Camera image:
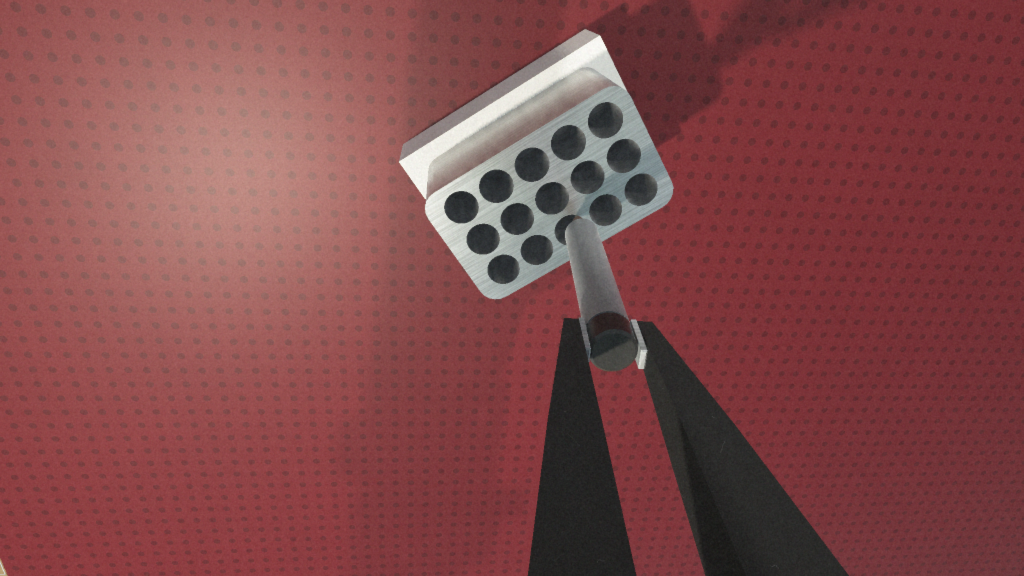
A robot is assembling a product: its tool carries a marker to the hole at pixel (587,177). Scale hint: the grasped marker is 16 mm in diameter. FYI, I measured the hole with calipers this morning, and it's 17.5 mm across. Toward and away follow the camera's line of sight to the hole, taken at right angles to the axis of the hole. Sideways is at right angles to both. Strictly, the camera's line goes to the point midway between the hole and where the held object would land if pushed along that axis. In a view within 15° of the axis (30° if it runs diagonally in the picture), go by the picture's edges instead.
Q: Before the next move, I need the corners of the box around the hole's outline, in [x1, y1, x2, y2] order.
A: [570, 160, 604, 194]
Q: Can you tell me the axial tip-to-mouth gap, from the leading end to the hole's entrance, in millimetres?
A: 0.2
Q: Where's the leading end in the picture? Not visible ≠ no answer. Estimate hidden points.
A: (576, 216)
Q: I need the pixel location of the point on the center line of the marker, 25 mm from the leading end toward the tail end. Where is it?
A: (581, 233)
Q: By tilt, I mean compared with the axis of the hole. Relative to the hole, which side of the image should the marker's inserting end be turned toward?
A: Left
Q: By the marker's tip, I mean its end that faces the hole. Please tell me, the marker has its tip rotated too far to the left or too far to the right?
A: Too far to the right.
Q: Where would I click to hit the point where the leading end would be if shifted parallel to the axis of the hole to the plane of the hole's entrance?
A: (576, 216)
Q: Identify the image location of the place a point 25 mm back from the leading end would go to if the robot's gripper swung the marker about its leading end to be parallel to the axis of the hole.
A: (586, 234)
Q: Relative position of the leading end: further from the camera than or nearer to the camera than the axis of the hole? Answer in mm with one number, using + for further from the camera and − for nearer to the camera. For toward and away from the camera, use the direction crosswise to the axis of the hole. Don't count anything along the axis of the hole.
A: +15.0
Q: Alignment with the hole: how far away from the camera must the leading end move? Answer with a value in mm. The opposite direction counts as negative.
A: -15.0
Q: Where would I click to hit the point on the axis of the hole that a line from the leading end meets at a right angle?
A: (587, 177)
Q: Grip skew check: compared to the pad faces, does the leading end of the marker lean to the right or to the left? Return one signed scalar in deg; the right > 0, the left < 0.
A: 0.0
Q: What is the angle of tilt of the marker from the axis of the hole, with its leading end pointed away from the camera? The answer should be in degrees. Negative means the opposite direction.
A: +4.7
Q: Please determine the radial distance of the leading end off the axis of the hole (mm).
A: 21.1
